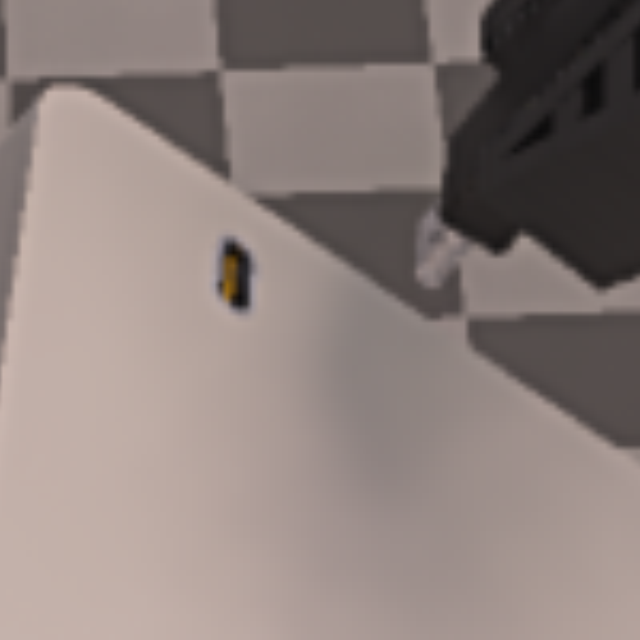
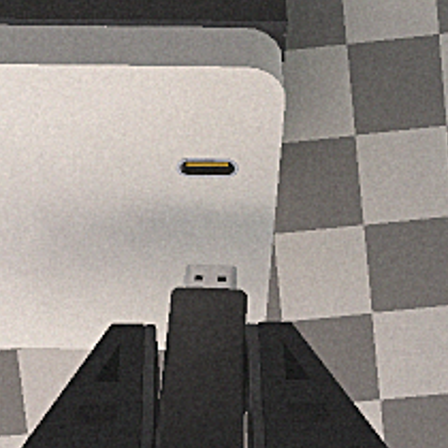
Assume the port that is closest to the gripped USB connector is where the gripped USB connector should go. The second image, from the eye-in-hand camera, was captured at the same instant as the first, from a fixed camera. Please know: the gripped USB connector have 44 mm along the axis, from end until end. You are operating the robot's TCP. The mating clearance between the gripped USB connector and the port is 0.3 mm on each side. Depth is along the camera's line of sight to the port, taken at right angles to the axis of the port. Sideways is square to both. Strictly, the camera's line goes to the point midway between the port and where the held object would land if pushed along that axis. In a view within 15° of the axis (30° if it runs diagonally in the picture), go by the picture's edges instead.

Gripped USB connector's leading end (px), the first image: (427, 256)
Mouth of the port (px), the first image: (235, 275)
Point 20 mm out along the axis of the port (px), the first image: (383, 119)
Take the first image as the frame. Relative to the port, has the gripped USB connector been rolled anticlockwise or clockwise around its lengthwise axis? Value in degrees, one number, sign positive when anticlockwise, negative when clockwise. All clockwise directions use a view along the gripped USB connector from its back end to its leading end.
1
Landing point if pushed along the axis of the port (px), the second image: (211, 216)
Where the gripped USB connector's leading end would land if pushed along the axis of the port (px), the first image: (343, 342)
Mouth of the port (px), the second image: (207, 168)
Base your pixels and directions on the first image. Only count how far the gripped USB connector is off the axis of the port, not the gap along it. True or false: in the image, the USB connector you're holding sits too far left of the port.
False
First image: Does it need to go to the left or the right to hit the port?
left
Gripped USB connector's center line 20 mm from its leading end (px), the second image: (204, 370)
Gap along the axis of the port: 11 mm
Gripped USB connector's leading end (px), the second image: (211, 268)
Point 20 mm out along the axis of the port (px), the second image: (205, 266)
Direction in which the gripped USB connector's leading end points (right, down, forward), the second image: [0.06, -0.60, 0.80]
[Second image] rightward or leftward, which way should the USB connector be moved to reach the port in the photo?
leftward
